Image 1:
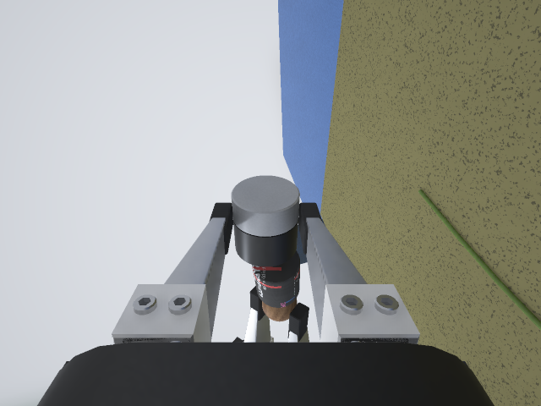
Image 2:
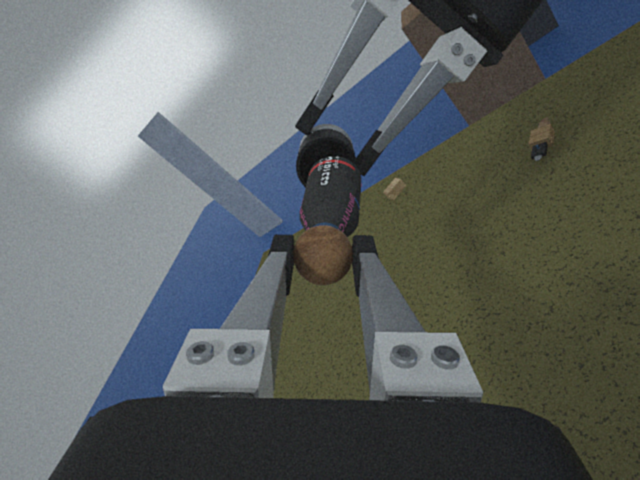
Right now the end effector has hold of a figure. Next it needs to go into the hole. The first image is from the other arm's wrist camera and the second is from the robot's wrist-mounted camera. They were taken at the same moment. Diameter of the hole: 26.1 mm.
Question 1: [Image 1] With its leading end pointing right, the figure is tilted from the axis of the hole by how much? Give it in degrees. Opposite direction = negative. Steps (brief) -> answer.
Leading end at (275, 260)
50 mm back along its center line: (279, 302)
If it were straight, that would be at (275, 322)
The difference has a component of 4.7 px right
At about 1.66 px/mm, that's 4.7 / 1.66 = 2.8 mm
Its back end leans asin(2.8 / 50) = 3° that way, so its leading end points left
So: -3
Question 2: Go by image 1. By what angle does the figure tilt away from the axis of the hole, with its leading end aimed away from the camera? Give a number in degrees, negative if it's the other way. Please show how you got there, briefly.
Leading end at (275, 260)
50 mm back along its center line: (279, 302)
If it were straight, that would be at (275, 322)
The difference has a component of 18.2 px away from the camera
At about 1.4 px/mm, that's 18.2 / 1.4 = 13.0 mm
Its back end leans asin(13.0 / 50) = 15° that way, so its leading end points towards the camera
So: -15
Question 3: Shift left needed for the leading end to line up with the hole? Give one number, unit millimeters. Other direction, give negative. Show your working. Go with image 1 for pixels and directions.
Leading end at (275, 260), hole at (266, 245)
Gap along the axis ≈ 10.5 mm
Pushed straight in, it lands at (275, 245)
Its miss has a component of 9.9 px right
Scale that way ≈ 2.06 px/mm
Offset = 9.9 / 2.06 = 4.8 mm
So: 4.8
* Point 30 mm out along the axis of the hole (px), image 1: (266, 286)
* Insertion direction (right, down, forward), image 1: [-0.01, -0.82, -0.57]
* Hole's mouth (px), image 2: (326, 167)
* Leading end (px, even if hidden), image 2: (335, 179)
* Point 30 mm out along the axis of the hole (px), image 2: (326, 188)
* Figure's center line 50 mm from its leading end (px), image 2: (323, 253)
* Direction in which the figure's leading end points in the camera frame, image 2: [0.13, -0.66, 0.74]
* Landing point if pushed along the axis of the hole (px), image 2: (334, 172)
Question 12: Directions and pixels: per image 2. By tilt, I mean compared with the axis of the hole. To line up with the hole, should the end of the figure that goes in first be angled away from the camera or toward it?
away
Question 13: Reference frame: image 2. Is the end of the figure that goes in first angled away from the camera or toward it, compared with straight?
toward
